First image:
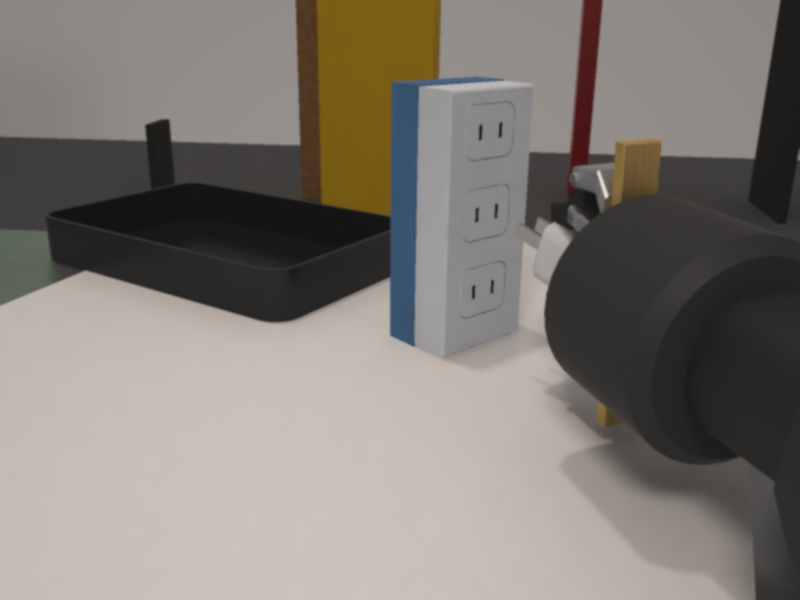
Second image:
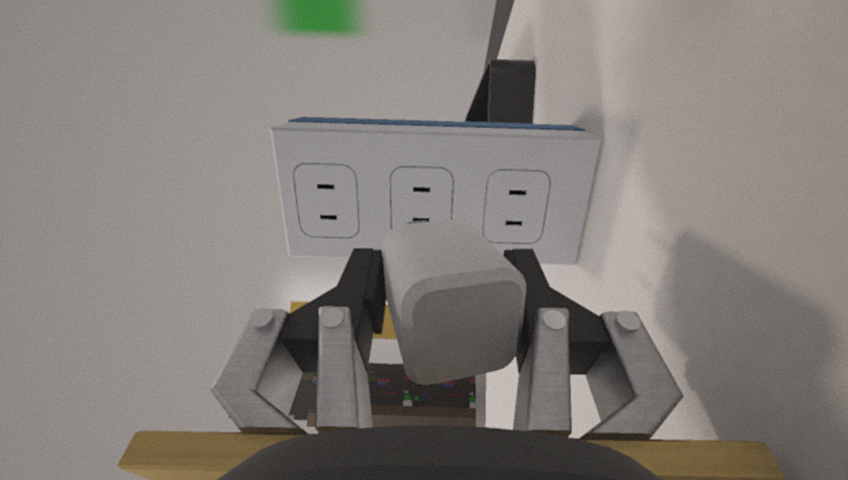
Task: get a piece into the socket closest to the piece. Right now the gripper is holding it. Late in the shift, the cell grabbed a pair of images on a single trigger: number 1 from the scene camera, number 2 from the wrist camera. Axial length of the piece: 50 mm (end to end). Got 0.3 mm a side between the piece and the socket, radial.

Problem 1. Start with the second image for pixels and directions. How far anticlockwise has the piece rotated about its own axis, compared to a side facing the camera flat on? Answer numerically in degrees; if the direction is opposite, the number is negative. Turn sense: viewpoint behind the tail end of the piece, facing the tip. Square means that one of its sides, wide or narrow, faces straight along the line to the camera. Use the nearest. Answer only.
-25
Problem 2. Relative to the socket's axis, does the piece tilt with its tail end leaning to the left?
No
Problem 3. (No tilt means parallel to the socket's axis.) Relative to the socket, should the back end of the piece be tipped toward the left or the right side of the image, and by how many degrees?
Toward the left side, 15 degrees
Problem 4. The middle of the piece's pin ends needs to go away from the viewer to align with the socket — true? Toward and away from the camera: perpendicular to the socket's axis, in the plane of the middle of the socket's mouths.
No
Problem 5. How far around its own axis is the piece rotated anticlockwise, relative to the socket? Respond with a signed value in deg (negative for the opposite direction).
2
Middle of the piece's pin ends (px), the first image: [527, 226]
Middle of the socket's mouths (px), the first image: [486, 213]
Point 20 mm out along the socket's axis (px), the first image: [519, 221]
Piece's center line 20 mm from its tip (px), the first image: [561, 247]
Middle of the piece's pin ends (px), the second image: [417, 240]
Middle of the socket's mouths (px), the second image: [421, 205]
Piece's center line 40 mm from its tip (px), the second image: [453, 307]
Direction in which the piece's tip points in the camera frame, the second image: [-0.25, -0.39, 0.89]
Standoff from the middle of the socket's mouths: 28 mm
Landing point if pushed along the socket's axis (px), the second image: [420, 213]
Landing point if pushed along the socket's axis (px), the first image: [481, 213]
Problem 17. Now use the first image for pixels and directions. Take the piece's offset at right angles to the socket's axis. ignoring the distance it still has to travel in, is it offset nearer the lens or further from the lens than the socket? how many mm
nearer the lens, 3 mm
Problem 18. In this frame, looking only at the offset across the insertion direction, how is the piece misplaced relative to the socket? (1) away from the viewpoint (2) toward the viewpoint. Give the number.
2
